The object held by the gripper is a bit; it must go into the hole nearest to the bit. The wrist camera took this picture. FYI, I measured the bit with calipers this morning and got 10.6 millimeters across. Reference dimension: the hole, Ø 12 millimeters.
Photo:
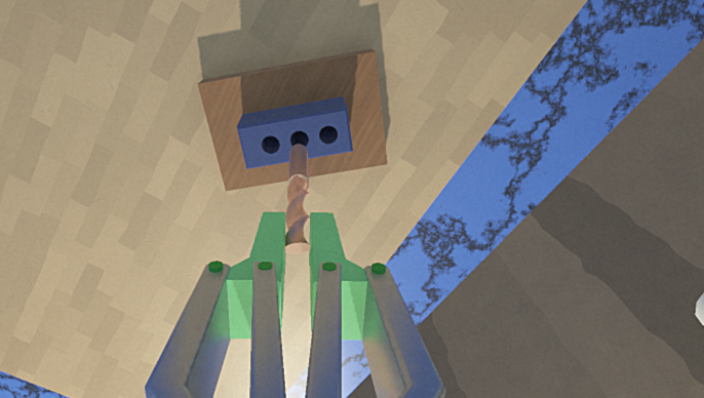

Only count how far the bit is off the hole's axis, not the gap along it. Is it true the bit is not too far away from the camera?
No

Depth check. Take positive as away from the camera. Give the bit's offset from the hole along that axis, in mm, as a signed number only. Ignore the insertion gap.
+2

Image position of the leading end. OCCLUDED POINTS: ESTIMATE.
(298, 152)

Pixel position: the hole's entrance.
(299, 139)

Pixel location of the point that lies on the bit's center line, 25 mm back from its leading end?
(298, 165)

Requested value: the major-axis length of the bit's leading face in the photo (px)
14

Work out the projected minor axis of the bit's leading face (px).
13

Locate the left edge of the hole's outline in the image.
(290, 139)

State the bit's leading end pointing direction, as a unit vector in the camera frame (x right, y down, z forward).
[-0.01, -0.43, 0.90]

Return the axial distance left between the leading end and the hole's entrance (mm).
21

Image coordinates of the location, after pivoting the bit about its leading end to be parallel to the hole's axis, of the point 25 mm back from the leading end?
(298, 165)

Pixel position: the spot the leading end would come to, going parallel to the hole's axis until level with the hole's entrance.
(298, 142)
